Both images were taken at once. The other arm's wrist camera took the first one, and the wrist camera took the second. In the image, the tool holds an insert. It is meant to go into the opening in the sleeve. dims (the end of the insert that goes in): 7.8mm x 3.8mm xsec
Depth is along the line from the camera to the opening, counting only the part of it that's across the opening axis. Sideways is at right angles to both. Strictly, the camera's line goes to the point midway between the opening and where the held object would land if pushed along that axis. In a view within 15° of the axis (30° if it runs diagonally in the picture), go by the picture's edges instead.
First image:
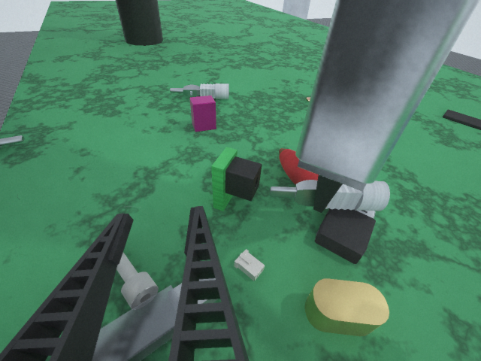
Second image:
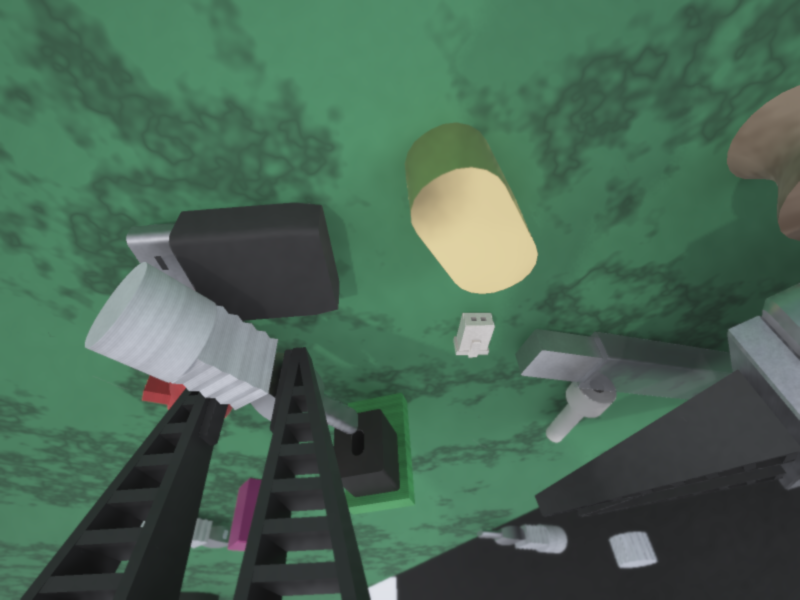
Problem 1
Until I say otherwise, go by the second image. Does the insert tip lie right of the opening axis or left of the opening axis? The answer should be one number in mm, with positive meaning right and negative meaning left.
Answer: 2.9
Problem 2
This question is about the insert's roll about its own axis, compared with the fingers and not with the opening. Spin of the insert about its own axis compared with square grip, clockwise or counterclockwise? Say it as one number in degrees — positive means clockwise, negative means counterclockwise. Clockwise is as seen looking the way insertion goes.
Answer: -2
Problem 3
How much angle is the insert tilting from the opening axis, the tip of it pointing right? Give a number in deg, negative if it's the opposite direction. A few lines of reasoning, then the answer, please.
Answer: Tip at (353, 422)
50 mm back along its center line: (209, 349)
If it were straight, that would be at (273, 323)
The difference has a component of 68.2 px left
At about 4.73 px/mm, that's 68.2 / 4.73 = 14.4 mm
Its rear end leans asin(14.4 / 50) = 17° that way, so its tip points right
So: 17
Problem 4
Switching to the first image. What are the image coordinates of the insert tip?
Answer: (270, 191)
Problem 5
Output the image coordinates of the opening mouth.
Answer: (256, 182)
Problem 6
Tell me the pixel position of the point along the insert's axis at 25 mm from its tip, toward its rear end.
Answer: (309, 193)
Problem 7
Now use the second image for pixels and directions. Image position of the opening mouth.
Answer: (357, 442)
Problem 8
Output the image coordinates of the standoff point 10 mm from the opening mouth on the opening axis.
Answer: (346, 429)
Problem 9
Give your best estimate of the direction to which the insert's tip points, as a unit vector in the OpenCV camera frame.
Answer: [0.60, 0.52, 0.61]
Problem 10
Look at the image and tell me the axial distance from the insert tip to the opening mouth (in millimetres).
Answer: 10.3
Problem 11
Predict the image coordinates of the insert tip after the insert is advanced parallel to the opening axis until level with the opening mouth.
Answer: (364, 436)
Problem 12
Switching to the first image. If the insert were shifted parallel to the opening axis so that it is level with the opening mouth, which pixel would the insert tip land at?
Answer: (255, 186)
